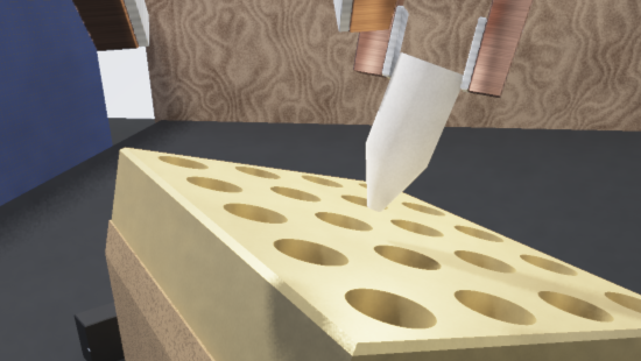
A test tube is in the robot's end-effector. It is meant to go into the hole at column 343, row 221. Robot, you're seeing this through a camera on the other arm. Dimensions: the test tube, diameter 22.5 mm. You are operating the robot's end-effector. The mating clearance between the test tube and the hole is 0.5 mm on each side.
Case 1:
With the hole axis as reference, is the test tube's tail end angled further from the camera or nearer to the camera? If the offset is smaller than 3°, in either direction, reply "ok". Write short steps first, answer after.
If it were straight, the test tube would be seen about 80° from end-on
It's seen about 76° from end-on
Its tail end leans 80 - 76 = 4° nearer to the camera, so its tip points further from the camera
So: nearer
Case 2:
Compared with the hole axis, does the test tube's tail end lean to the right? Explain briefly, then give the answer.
Tip at (374, 208)
50 mm back along its center line: (431, 67)
If it were straight, that would be at (415, 63)
The difference has a component of 16.5 px to the right
At about 3.08 px/mm, that's 16.5 / 3.08 = 5.4 mm
Its tail end leans asin(5.4 / 50) = 6° that way, so its tip points to the left
So: yes
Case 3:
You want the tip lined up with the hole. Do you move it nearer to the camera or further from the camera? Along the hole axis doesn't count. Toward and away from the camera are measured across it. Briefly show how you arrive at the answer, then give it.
Tip at (374, 208), hole at (343, 221)
Gap along the axis ≈ 10.2 mm
Pushed straight in, it lands at (367, 235)
Its miss has a component of 8.0 px nearer to the camera
Scale that way ≈ 0.57 px/mm
Offset = 8.0 / 0.57 = 14.0 mm
So: further
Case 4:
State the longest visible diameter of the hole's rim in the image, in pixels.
60 px
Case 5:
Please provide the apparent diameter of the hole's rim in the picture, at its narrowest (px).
12 px
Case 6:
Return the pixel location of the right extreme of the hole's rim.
(372, 228)
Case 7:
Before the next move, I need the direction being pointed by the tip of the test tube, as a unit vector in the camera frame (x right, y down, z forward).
[-0.31, 0.85, 0.42]
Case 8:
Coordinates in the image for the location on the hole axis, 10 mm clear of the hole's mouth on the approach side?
(350, 196)
